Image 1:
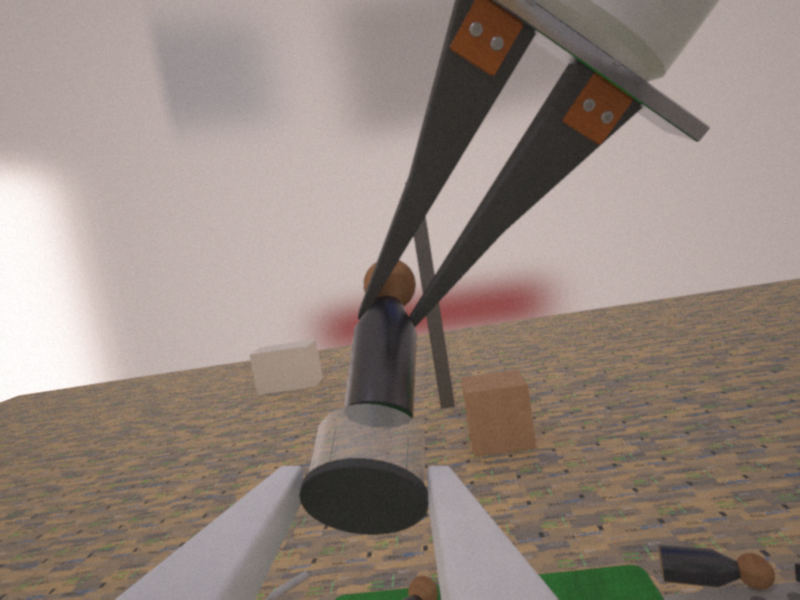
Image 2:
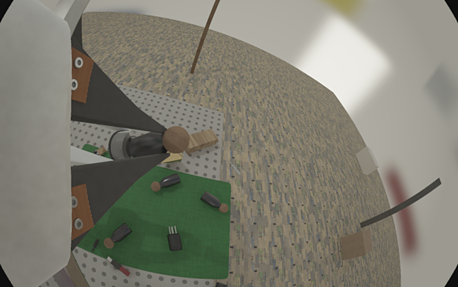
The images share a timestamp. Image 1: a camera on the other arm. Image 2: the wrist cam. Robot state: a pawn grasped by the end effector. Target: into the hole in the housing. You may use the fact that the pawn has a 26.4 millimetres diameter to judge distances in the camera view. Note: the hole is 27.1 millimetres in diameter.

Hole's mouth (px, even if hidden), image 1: [371, 438]
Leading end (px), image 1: [378, 415]
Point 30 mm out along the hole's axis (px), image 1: [378, 377]
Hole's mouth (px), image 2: [134, 147]
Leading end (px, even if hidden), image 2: [138, 148]
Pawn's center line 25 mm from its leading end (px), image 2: [151, 145]
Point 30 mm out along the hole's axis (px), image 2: [153, 147]
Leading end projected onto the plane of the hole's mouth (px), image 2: [133, 148]
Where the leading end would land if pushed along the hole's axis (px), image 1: [376, 437]
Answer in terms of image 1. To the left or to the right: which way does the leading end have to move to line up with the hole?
Left
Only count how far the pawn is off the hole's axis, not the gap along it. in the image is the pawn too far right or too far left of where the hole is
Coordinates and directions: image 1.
too far right
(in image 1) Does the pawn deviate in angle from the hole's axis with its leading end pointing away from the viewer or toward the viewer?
Away
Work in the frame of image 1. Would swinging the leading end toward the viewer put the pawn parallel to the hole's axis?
Yes
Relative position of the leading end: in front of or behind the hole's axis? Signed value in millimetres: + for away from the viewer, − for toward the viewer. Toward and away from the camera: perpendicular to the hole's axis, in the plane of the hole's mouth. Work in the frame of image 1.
-1
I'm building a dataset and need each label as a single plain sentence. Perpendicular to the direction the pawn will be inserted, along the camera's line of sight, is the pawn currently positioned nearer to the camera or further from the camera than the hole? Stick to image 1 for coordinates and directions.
It is positioned nearer to the camera.
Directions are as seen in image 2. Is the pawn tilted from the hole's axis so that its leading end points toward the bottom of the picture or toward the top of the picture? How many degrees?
7.2° down
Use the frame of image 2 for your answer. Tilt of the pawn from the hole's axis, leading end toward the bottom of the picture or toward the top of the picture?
Down
